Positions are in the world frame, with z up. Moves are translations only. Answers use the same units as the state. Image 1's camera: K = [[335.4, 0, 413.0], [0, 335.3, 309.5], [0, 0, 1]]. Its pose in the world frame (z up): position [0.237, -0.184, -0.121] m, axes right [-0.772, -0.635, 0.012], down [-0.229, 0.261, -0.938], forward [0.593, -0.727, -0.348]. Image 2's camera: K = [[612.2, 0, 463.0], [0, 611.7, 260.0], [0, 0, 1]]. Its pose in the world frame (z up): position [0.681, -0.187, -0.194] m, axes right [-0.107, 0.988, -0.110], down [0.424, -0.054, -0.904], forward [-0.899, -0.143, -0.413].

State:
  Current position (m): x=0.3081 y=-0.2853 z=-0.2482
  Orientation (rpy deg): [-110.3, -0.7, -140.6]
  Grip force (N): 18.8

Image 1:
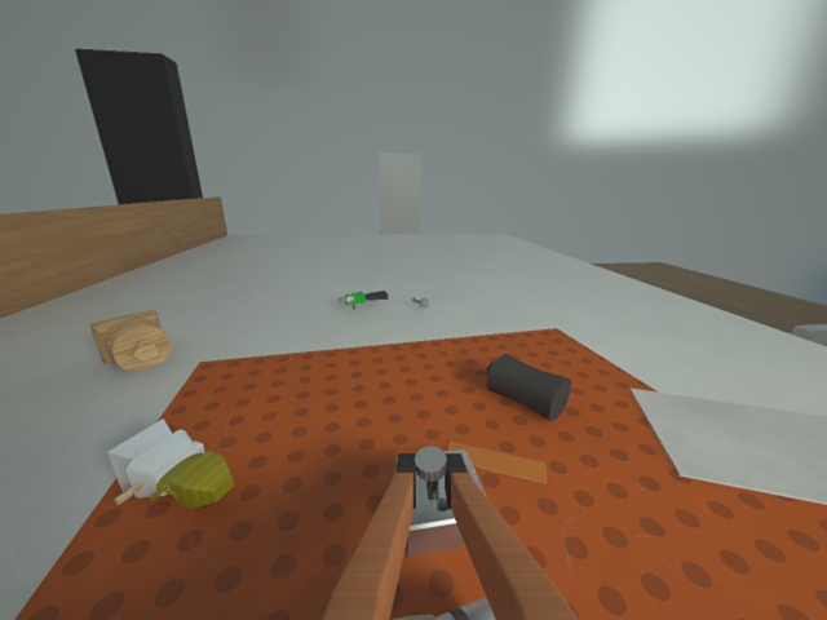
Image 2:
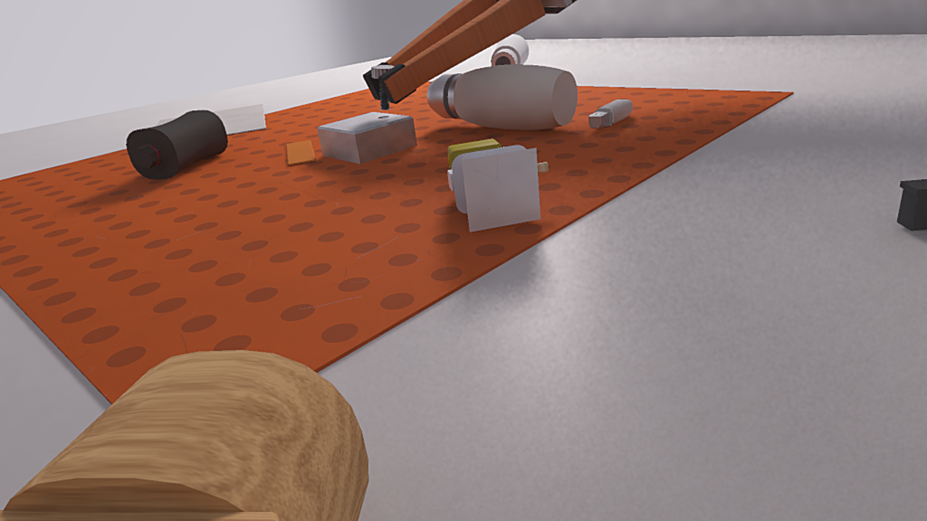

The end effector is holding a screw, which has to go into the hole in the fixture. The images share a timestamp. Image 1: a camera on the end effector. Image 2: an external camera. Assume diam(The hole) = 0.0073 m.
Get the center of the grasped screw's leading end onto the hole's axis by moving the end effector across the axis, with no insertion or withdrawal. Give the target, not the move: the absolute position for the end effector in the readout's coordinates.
x=0.3047 y=-0.2880 z=-0.2482
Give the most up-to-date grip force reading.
18.8 N
